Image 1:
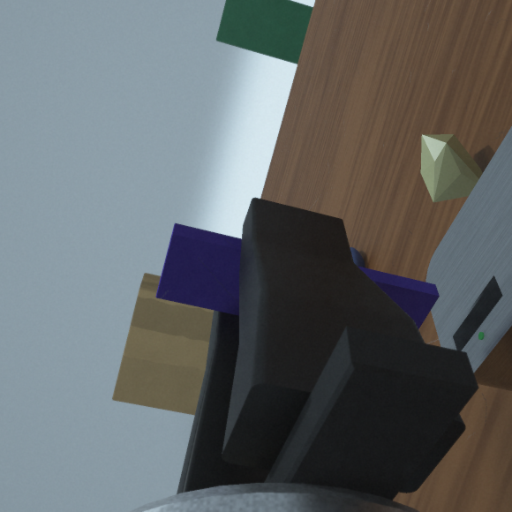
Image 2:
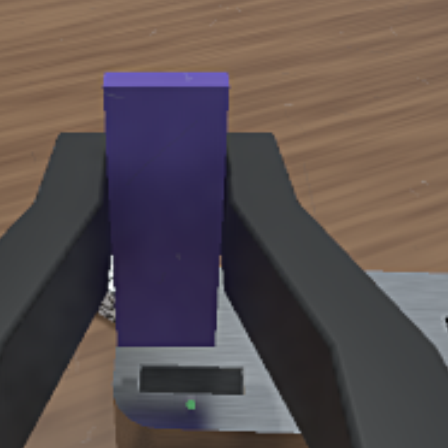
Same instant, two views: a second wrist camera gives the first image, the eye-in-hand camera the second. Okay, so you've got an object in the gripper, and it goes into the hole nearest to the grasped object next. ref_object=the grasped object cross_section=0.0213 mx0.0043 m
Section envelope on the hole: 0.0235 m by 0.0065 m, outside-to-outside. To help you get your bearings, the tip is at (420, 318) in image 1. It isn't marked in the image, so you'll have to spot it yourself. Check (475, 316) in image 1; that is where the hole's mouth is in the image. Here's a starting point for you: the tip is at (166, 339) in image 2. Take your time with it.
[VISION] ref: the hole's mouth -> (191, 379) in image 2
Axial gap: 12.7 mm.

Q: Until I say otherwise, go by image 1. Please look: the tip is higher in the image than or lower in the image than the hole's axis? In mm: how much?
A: Lower, 4 mm

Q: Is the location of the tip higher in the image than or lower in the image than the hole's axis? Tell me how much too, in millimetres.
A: Lower, 4 mm

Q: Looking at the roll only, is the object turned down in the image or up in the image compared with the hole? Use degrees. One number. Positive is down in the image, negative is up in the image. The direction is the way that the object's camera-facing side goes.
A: -2

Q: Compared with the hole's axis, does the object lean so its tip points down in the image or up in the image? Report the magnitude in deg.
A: 0°

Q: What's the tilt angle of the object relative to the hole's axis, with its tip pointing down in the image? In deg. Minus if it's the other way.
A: 0

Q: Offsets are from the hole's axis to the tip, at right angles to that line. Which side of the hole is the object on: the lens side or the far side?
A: the far side
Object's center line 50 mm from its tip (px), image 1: (238, 277)
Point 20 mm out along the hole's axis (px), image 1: (404, 300)
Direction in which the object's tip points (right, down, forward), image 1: [0.96, 0.24, 0.16]
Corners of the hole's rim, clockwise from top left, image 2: (140, 365), (242, 368), (243, 393), (138, 390)
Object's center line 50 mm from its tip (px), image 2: (166, 163)
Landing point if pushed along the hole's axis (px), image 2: (166, 375)
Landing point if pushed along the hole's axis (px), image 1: (463, 328)

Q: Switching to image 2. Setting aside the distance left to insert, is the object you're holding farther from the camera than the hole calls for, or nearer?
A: Farther

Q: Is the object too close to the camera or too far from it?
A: Too far

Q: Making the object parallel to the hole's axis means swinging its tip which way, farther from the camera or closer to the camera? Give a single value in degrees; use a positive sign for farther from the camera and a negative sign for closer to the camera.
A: 0
